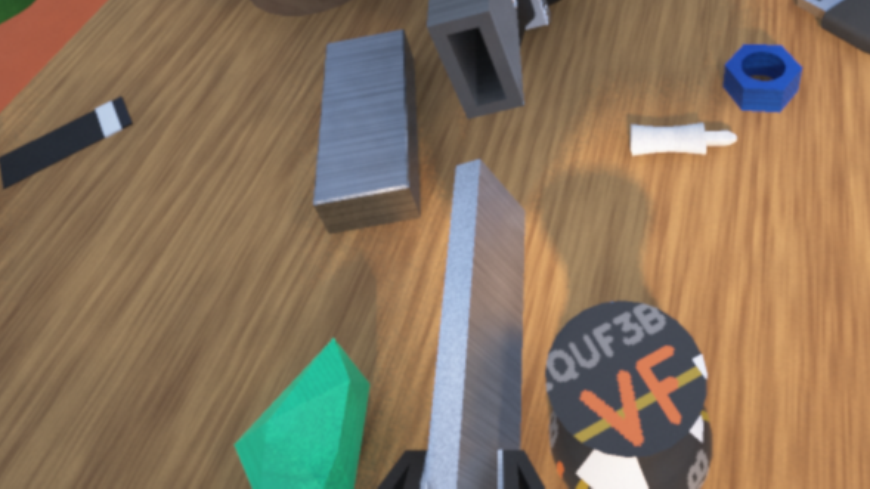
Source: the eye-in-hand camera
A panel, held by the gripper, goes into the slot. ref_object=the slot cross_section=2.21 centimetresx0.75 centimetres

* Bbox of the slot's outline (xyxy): [446, 26, 506, 106]
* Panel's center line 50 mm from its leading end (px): [477, 440]
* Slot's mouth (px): [477, 68]
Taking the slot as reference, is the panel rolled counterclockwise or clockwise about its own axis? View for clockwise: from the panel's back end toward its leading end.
Counterclockwise
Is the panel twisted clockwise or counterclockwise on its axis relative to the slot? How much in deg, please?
Counterclockwise, 11.4°
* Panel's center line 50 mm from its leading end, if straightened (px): [498, 426]
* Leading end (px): [491, 188]
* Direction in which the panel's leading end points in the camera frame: [0.04, -0.73, 0.68]
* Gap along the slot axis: 28 mm
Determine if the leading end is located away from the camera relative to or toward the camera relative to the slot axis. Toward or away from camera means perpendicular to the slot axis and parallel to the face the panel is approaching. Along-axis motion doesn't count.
Away
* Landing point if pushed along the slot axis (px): [489, 98]
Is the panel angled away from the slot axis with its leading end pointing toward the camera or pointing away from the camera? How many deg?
Toward, 6.4°
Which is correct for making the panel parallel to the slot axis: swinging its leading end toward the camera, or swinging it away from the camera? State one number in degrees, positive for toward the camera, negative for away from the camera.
-6.4
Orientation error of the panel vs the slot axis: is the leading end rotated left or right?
Right
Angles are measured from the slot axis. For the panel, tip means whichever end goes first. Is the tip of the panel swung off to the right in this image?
Yes.
